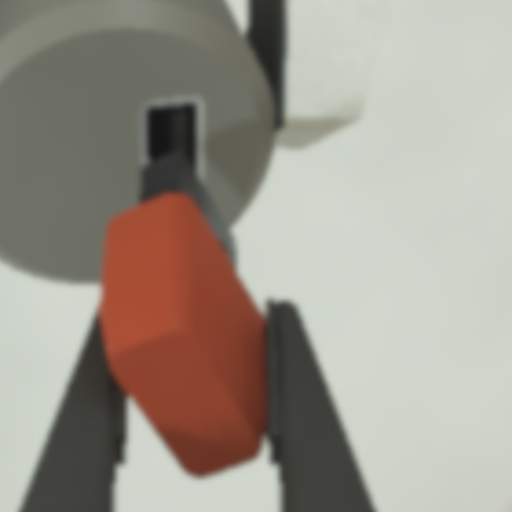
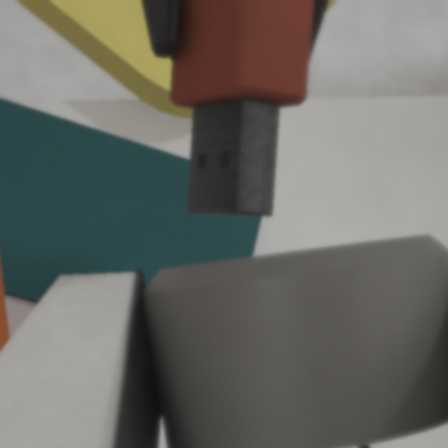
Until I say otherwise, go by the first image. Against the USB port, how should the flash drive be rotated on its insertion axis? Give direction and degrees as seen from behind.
Clockwise 26.9°
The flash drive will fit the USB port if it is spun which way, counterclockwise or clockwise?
clockwise
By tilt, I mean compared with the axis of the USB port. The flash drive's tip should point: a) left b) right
a
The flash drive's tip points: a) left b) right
b
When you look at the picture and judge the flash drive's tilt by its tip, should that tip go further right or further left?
The tip should go further left.
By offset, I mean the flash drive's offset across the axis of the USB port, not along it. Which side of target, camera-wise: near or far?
Far.
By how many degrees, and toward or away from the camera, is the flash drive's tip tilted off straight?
5.0 degrees, away from the camera.
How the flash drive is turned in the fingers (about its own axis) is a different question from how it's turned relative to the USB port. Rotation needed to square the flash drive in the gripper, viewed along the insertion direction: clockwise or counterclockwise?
Clockwise
